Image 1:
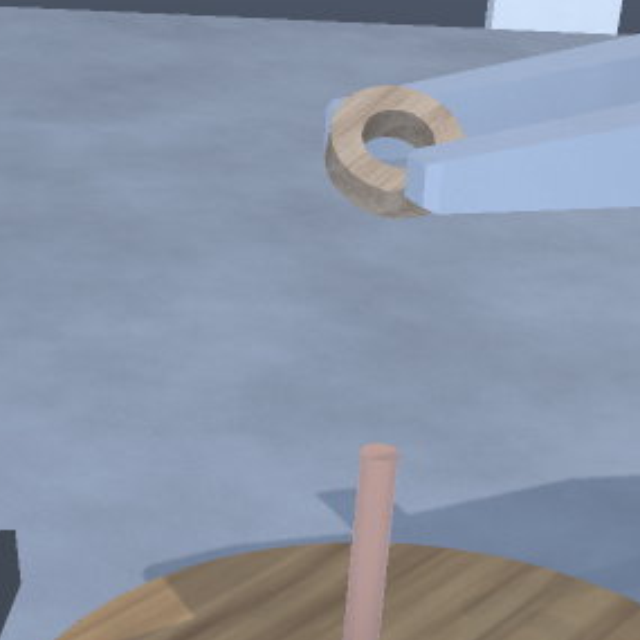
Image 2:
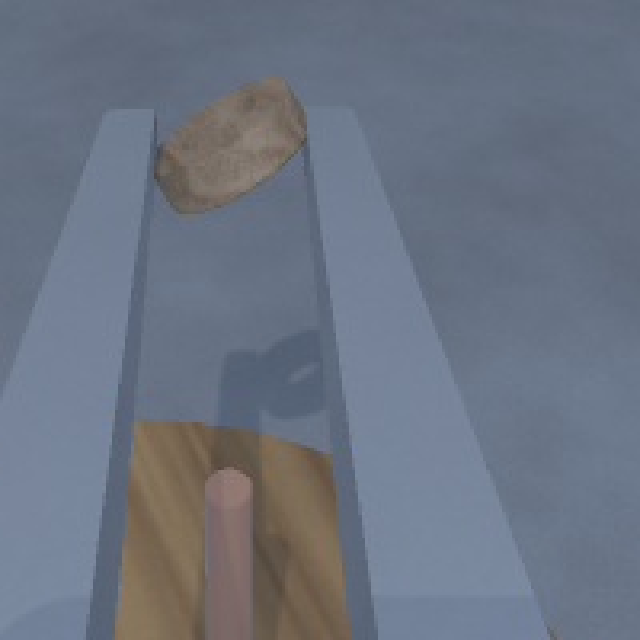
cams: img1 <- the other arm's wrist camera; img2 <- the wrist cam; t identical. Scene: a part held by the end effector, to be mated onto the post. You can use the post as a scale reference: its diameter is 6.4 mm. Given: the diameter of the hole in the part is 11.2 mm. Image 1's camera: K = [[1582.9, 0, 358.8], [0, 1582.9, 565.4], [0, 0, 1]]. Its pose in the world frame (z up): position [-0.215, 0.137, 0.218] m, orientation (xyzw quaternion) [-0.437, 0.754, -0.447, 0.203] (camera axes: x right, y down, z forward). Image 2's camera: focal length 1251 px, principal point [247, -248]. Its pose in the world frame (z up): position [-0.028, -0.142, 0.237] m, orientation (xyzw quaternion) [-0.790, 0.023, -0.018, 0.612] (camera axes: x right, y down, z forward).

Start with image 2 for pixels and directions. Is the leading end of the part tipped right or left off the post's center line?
Right
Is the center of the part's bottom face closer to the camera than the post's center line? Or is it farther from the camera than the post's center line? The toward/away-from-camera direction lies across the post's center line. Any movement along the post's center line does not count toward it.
Farther
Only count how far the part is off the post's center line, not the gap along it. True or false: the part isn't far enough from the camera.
False
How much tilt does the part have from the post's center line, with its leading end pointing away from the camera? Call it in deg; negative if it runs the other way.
-12
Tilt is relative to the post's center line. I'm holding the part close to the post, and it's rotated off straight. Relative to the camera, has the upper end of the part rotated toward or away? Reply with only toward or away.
away
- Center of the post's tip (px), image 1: [380, 452]
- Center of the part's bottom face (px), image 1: [391, 165]
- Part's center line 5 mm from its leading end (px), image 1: [397, 143]
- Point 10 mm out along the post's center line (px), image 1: [385, 398]
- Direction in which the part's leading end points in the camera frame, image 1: [-0.17, 0.44, 0.88]
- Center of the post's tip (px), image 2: [228, 488]
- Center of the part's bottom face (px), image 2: [241, 164]
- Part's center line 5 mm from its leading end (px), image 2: [222, 131]
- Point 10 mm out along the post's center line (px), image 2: [228, 427]
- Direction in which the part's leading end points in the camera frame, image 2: [0.51, 0.86, 0.04]
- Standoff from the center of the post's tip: 48.5 mm
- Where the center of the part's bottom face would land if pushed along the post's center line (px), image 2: [242, 475]
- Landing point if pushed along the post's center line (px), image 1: [363, 449]
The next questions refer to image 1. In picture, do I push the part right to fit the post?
Yes
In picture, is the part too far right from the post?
No
